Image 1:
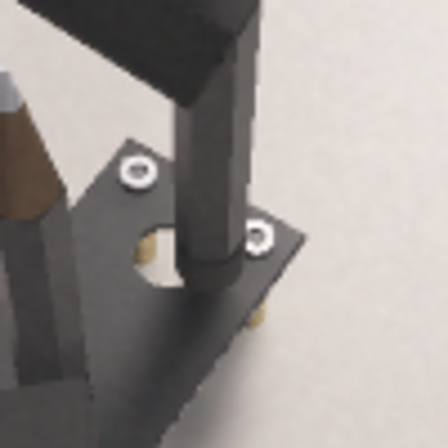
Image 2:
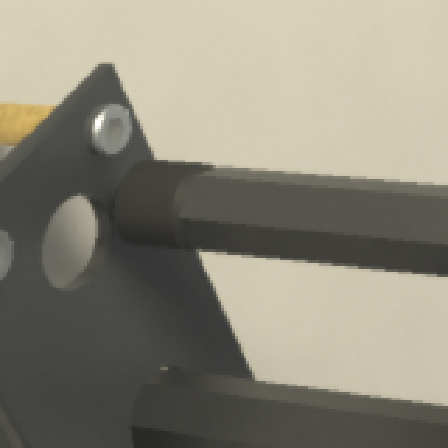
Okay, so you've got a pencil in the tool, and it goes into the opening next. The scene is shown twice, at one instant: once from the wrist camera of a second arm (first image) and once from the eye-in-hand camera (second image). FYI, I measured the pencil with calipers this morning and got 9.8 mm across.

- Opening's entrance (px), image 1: [168, 254]
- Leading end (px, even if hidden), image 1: [209, 264]
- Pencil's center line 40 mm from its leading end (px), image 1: [213, 111]
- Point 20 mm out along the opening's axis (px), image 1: [167, 179]
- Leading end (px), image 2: [136, 200]
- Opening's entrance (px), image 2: [77, 241]
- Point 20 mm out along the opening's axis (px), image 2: [220, 256]
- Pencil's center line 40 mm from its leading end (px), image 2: [437, 229]
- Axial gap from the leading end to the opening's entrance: 3 mm
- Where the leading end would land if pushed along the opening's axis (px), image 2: [114, 199]
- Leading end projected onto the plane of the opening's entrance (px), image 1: [209, 276]
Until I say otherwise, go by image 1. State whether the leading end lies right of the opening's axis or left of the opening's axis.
Right
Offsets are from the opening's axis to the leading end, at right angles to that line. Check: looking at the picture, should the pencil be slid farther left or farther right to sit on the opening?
Farther left
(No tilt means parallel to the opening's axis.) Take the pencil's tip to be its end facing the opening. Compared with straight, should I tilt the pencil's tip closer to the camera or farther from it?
Closer to the camera.
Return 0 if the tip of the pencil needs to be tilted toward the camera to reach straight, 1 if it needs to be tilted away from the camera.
0
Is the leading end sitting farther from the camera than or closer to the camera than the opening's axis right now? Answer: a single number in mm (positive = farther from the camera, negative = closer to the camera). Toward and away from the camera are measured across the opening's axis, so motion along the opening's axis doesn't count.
-4
